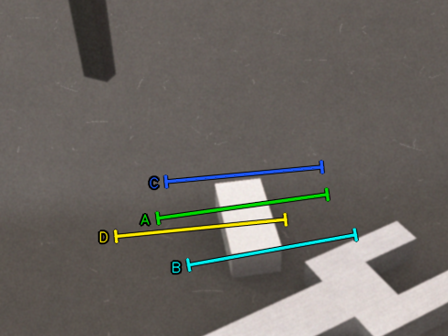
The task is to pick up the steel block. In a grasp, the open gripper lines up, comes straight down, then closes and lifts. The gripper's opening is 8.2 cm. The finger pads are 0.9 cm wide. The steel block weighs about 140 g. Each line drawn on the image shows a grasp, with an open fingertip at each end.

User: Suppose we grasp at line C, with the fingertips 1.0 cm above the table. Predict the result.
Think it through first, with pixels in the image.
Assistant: Open fingertips: (166, 181) and (321, 167)
Way in: clear.
Between the pads: nothing. They close 0.7 cm to the side of it.
Answer: The fingers miss it, and close on air.
